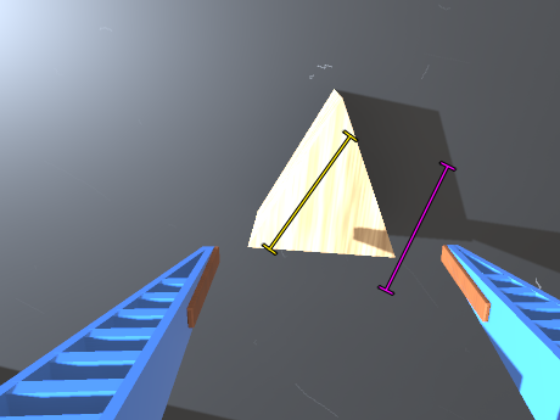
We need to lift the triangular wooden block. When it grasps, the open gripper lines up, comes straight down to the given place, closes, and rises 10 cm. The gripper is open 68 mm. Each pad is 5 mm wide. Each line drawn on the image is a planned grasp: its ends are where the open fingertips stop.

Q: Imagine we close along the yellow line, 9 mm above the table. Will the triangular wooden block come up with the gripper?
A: No.
